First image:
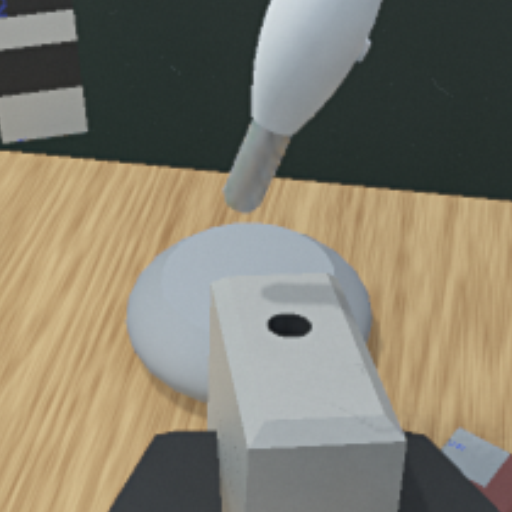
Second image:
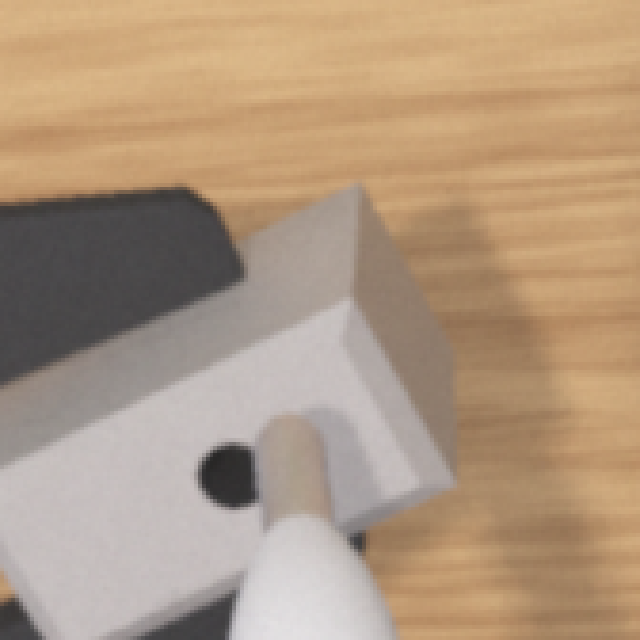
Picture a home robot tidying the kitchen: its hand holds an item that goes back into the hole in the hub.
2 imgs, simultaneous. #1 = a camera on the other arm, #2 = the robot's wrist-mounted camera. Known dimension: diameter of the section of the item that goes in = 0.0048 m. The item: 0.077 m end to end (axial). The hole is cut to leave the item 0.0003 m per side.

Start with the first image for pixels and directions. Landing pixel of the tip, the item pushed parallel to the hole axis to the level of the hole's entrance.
x=235, y=292

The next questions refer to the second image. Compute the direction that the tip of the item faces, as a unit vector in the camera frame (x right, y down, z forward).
[-0.11, -0.64, 0.76]

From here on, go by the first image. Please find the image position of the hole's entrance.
x=289, y=325

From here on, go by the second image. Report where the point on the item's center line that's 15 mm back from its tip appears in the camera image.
x=306, y=587

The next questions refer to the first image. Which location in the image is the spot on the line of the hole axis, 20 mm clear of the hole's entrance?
x=299, y=168

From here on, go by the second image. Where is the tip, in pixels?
x=287, y=433

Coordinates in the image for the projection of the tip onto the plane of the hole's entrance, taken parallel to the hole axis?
x=295, y=369

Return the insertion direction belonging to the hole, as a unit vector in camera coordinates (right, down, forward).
[0.01, -0.37, 0.93]

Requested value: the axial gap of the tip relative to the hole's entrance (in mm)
11.8 mm

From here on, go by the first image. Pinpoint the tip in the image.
x=238, y=205

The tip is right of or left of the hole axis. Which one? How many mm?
left, 6.6 mm

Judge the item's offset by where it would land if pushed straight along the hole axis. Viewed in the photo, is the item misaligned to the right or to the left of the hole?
Left

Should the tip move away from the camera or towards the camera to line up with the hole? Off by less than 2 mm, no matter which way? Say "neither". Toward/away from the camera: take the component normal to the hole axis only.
towards

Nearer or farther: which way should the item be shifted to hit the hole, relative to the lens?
Nearer

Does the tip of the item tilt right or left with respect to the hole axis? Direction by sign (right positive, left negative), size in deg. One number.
-19.2

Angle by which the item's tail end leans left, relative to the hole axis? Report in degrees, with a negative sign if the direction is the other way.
-19.2

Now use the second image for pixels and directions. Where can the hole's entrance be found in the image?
x=233, y=476

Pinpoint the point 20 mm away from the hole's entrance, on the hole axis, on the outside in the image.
x=215, y=598

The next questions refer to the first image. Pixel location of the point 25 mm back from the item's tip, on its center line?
x=323, y=9
